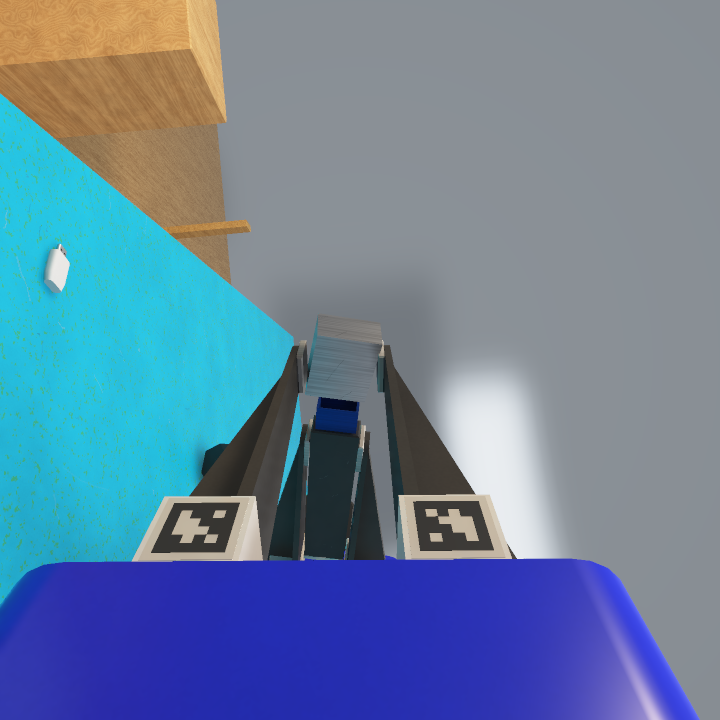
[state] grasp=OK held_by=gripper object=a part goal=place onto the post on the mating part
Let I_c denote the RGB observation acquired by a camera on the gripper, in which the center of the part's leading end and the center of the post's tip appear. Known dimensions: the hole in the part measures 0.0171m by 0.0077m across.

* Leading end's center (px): [334, 387]
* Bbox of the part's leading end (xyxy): [304, 372, 364, 403]
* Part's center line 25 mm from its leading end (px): [348, 334]
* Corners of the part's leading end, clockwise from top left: [306, 372], [363, 380], [364, 403], [304, 395]
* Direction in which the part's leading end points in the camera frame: [-0.21, 0.75, 0.63]
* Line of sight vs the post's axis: 48°
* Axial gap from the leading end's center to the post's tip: 12.5 mm
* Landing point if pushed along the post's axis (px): [332, 412]
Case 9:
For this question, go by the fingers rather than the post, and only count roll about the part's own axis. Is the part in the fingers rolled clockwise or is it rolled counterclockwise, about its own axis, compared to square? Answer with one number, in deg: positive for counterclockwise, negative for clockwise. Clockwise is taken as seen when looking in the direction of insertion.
+2
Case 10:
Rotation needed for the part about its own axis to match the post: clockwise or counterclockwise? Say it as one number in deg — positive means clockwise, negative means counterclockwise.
+7
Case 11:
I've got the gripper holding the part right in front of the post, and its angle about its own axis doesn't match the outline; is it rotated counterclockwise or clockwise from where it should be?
It's rotated 7° counterclockwise from where it should be.
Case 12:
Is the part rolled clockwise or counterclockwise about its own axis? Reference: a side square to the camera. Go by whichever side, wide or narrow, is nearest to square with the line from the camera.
Counterclockwise
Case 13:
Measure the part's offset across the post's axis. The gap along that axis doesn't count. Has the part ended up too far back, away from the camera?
No
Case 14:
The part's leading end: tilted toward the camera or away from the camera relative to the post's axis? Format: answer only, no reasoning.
Away
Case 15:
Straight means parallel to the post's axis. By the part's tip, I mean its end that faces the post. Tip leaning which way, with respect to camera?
Away from the camera.
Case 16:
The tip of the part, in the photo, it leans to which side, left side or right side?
left
